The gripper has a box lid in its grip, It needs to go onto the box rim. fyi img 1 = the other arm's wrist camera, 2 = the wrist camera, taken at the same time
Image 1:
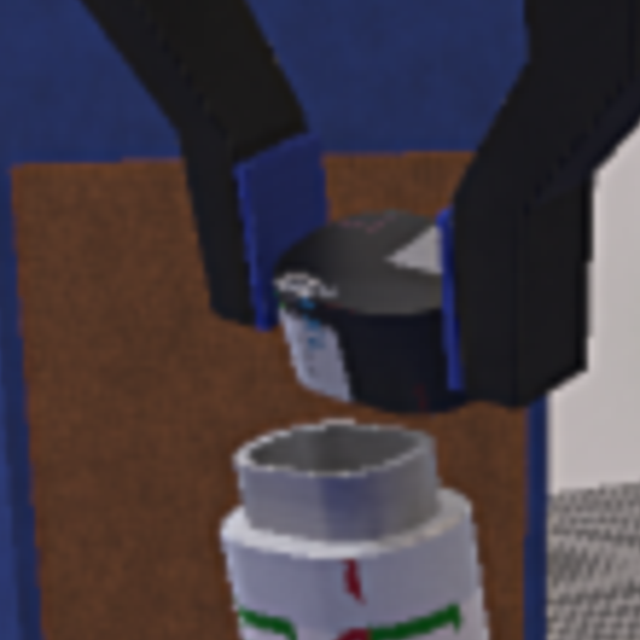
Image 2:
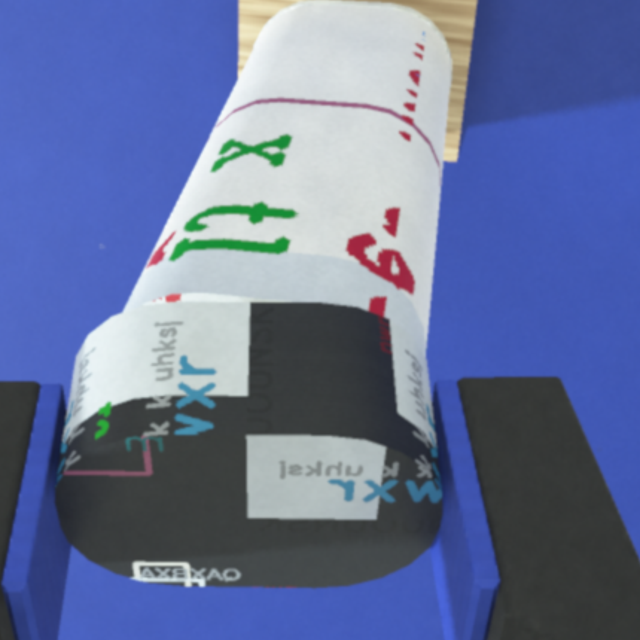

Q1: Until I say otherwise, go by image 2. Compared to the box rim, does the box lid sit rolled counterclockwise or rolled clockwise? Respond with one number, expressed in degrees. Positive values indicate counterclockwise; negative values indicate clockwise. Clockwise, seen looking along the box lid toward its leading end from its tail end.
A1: 0

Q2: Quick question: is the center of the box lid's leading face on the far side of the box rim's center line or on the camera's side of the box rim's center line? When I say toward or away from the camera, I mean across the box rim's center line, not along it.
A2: camera's side

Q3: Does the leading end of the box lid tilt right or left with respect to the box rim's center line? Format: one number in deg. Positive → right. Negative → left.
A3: -11

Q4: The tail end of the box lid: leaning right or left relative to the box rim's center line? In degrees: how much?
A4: right, 11°

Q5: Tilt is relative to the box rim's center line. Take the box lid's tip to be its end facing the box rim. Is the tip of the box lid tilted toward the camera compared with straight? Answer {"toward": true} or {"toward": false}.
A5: {"toward": true}

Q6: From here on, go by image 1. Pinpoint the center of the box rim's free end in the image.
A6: [331, 448]

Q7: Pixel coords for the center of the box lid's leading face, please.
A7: [408, 361]

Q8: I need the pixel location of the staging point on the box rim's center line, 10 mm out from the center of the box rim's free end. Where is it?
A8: [319, 377]

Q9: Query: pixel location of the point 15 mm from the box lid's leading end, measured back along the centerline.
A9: [387, 263]

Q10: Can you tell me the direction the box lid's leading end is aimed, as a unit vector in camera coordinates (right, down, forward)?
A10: [0.23, 0.72, 0.66]

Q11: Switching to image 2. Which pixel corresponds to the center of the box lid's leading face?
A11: [250, 385]

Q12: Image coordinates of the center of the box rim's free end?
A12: [243, 450]

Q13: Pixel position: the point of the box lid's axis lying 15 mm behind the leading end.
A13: [247, 513]

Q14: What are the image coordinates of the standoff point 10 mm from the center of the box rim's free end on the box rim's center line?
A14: [226, 510]

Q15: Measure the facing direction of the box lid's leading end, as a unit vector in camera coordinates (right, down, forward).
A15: [0.03, -0.75, 0.66]

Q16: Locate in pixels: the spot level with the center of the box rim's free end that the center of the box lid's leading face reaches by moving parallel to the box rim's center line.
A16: [264, 340]

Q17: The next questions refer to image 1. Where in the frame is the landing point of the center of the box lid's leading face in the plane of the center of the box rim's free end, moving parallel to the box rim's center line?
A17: [416, 416]

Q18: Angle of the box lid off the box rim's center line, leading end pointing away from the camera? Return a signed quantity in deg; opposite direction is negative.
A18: 15

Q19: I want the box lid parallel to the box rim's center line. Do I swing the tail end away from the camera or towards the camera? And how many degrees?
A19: away, 15°
